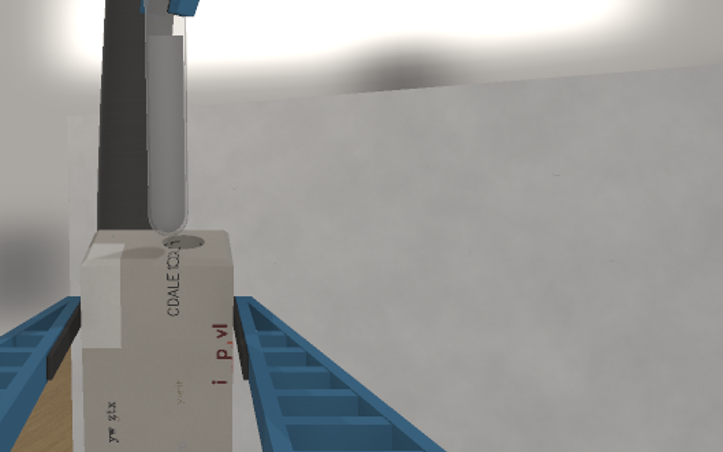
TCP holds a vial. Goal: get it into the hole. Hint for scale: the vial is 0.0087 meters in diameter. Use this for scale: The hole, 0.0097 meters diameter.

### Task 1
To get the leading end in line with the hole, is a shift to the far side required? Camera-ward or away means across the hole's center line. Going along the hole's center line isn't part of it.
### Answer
yes
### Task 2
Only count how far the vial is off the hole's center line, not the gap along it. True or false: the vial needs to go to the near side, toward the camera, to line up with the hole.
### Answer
False
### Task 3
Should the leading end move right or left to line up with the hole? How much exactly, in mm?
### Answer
right, 3.3 mm
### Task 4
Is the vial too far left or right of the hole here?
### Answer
left
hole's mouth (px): (183, 241)
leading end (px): (168, 235)
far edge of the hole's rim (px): (183, 235)
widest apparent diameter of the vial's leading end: 18 px
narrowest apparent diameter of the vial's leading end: 5 px
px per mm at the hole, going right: 4.4
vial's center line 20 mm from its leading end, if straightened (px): (168, 146)
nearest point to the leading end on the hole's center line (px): (183, 230)
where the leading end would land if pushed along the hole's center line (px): (168, 247)
